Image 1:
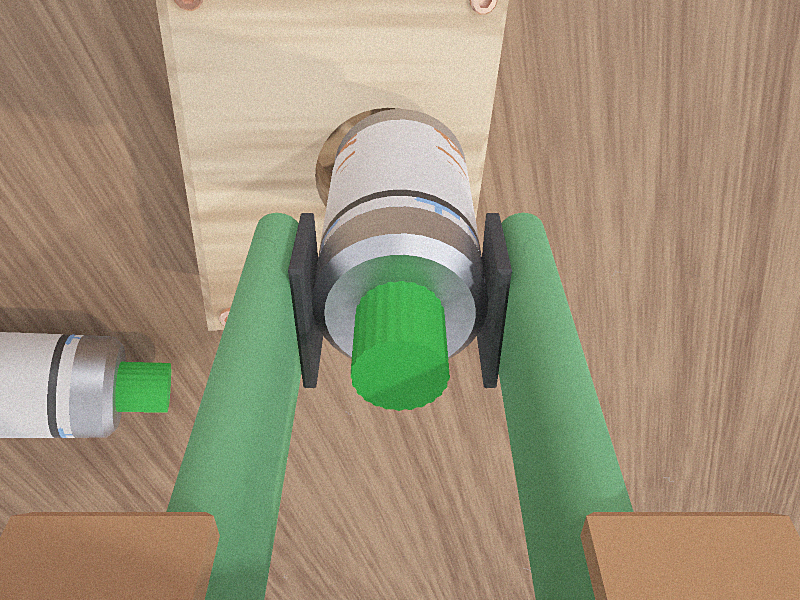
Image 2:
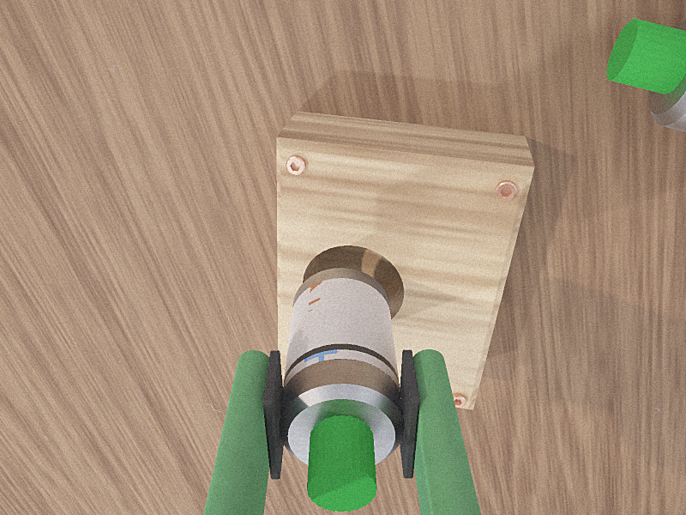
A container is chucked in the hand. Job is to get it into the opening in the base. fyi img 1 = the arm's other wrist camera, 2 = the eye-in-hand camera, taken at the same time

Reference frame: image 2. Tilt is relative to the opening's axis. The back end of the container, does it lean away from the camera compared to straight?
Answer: No
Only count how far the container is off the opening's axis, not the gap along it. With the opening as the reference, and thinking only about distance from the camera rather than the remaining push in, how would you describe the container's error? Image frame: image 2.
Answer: Further from the camera than the target
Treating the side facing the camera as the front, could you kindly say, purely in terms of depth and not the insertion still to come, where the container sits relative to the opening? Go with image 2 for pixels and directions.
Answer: Behind it
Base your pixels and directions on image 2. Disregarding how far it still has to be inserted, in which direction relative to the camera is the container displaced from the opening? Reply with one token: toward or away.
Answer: away
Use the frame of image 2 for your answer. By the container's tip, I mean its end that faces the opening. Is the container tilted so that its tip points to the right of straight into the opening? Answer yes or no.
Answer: no
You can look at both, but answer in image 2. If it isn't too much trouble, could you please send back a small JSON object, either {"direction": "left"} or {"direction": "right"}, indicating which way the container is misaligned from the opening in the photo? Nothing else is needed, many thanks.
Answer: {"direction": "left"}
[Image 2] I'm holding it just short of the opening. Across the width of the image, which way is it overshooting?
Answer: To the left.
